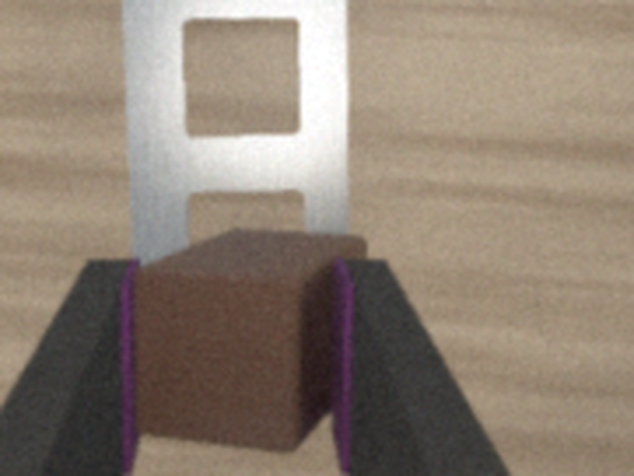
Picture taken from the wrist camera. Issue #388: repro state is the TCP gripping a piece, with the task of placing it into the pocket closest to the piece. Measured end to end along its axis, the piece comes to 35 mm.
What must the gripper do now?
Swing the piece's rear end 15.8 deg right, pivoting on its tip. Turn it 2.3 deg counterclockwise, as seen from its rear end. Move the piece 10 mm left and 2 mm toward the top of the picture. Then push it straight in.
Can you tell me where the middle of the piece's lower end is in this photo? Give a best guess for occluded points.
[296, 301]
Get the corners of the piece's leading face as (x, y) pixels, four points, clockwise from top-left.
[234, 231], [364, 239], [361, 373], [233, 360]
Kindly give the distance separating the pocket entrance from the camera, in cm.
20.9 cm
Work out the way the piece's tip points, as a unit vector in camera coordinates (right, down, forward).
[0.32, -0.13, 0.94]
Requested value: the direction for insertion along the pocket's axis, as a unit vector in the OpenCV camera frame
[0.05, -0.11, 0.99]
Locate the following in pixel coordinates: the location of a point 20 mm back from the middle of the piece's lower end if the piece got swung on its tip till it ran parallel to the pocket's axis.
[294, 329]
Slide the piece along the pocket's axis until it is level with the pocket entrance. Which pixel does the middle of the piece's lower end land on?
[300, 258]
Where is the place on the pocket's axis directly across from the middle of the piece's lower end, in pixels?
[228, 289]
